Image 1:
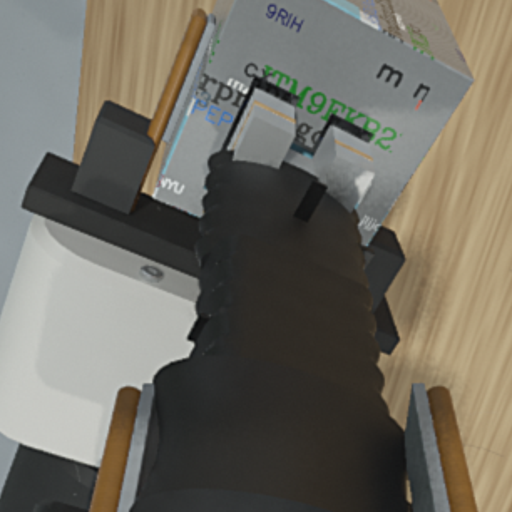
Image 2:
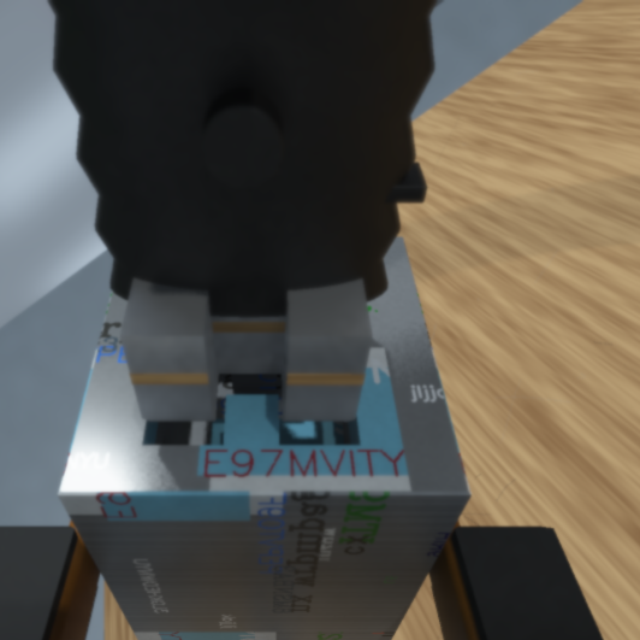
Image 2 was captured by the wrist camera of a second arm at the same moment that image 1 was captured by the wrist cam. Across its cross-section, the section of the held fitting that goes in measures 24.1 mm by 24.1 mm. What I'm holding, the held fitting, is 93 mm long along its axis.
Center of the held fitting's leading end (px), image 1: (285, 167)
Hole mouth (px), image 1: (286, 161)
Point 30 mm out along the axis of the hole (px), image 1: (286, 241)
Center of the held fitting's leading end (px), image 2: (250, 351)
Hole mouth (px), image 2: (252, 367)
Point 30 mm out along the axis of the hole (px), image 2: (247, 129)
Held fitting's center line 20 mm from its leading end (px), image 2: (247, 205)
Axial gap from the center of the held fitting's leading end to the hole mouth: 2.7 mm
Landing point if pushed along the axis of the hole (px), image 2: (251, 366)
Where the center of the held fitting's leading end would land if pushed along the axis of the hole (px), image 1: (285, 161)
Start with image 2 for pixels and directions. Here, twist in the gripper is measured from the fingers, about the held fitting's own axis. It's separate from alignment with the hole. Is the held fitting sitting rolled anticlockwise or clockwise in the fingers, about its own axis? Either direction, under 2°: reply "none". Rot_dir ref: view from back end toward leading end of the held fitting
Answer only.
Clockwise
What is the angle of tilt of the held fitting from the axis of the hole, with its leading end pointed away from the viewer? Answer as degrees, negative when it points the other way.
0
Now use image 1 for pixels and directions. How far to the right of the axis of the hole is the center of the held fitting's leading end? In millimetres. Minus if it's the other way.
-0.2
